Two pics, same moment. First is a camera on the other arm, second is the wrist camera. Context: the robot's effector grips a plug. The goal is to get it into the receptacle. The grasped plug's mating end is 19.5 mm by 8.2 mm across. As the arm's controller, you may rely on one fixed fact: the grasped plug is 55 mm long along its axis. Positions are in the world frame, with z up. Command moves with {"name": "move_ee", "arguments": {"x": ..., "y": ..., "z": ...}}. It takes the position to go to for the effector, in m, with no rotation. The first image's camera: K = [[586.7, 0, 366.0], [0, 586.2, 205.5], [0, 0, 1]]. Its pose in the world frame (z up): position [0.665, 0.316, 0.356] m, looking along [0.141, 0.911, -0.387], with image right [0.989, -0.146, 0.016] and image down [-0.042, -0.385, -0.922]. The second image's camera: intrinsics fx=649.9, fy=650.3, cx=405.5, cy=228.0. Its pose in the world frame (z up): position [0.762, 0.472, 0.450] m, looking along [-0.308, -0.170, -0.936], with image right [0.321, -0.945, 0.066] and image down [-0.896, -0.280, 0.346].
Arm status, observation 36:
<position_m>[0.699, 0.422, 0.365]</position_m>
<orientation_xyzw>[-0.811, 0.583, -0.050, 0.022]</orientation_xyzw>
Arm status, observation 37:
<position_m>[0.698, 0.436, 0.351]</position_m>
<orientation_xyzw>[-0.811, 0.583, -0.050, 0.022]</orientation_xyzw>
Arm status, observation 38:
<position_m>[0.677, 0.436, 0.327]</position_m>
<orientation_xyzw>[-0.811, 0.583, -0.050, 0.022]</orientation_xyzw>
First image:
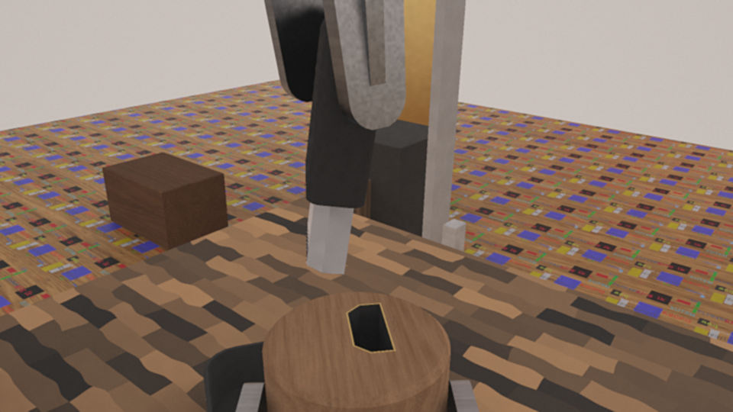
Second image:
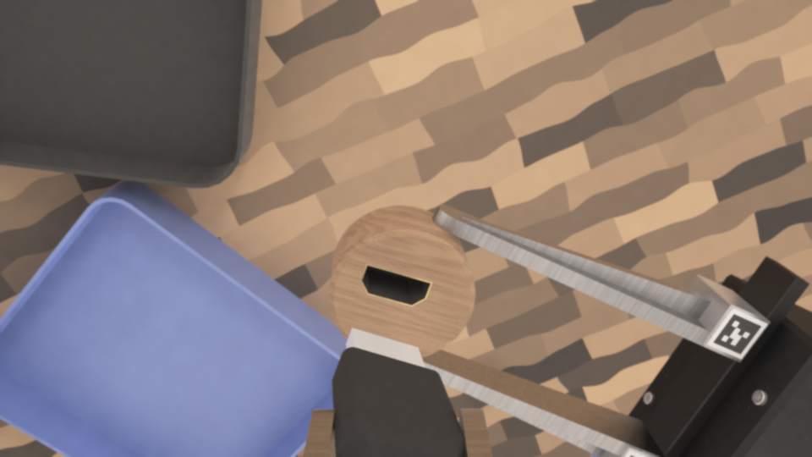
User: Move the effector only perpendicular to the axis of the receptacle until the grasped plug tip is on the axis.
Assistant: {"name": "move_ee", "arguments": {"x": 0.687, "y": 0.434, "z": 0.327}}
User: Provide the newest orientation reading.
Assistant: [-0.811, 0.583, -0.050, 0.022]
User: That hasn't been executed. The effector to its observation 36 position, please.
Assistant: {"name": "move_ee", "arguments": {"x": 0.699, "y": 0.422, "z": 0.365}}
